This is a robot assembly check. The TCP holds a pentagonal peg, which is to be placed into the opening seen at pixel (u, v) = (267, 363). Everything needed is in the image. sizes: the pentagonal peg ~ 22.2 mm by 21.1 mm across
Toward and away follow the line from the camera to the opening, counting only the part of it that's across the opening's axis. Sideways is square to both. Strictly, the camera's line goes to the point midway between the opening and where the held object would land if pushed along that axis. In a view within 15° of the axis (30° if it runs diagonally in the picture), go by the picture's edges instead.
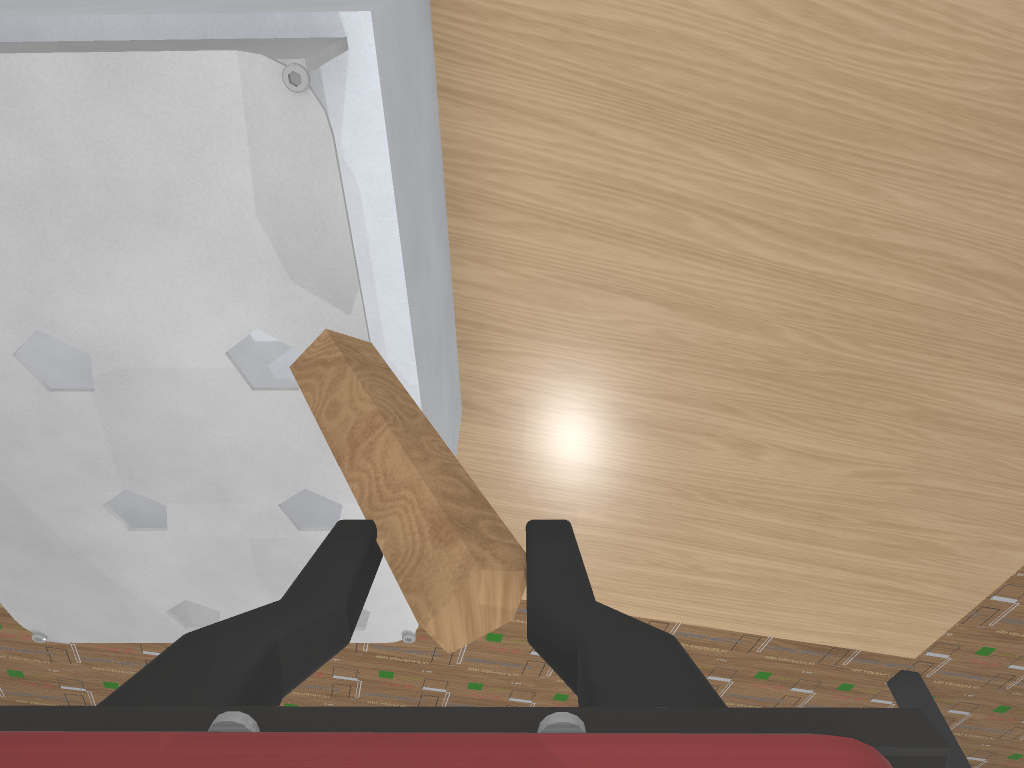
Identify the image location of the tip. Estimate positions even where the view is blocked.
(333, 364)

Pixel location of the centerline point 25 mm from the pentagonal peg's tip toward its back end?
(364, 415)

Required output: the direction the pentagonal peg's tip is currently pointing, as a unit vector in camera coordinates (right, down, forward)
[-0.51, -0.51, 0.69]

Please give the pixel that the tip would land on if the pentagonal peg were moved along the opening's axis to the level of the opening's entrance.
(345, 337)

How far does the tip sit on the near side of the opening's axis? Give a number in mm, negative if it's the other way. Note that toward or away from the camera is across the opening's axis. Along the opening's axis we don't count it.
+21.2

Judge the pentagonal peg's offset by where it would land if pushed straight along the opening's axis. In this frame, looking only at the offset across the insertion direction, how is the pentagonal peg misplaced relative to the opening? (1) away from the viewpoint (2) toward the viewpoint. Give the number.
2

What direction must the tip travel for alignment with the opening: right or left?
Left

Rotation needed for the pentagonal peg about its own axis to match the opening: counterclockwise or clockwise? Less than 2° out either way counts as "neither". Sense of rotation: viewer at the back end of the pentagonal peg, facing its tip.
neither

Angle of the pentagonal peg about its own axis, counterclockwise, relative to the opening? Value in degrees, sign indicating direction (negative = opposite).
0

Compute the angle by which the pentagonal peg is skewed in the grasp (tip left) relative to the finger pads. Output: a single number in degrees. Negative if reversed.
+31
